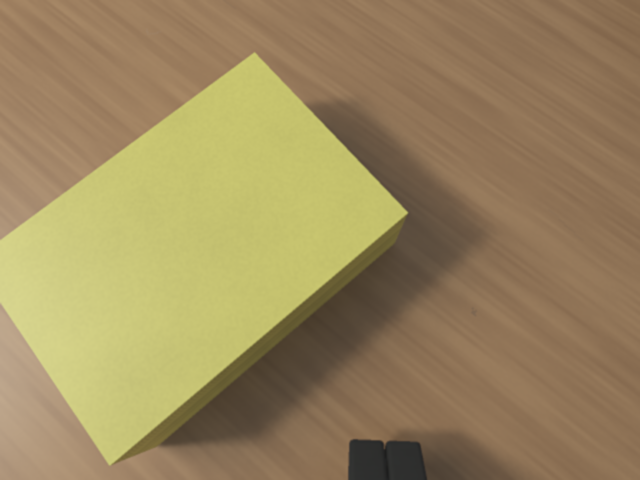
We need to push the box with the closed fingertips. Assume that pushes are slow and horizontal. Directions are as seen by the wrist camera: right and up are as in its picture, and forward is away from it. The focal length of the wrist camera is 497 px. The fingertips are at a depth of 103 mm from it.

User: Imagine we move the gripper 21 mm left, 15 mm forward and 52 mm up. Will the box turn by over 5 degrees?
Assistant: Yes
